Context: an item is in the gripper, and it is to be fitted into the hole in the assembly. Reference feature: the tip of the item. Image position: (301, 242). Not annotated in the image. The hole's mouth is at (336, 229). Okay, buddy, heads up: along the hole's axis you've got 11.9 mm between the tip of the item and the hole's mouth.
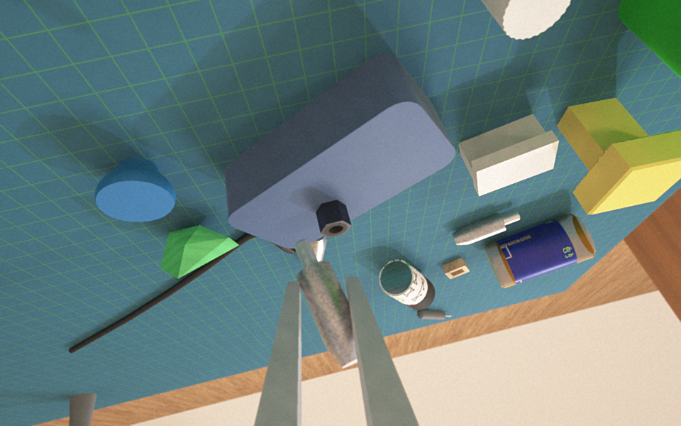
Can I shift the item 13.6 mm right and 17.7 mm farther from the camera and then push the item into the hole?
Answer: No. Swing the item's tail end 12° left and 5° closer to the camera, pivoting on its tip. Then make that move, and guide it straight in.

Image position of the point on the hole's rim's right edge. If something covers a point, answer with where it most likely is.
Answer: (343, 227)

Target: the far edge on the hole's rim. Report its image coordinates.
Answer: (336, 232)

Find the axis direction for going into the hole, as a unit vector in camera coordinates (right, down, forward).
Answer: [-0.22, -0.82, 0.53]

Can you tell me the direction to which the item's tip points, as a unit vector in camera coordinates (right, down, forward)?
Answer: [-0.41, -0.80, 0.43]

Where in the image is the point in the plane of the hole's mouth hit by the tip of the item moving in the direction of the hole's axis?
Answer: (295, 213)

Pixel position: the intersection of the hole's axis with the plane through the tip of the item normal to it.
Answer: (342, 255)
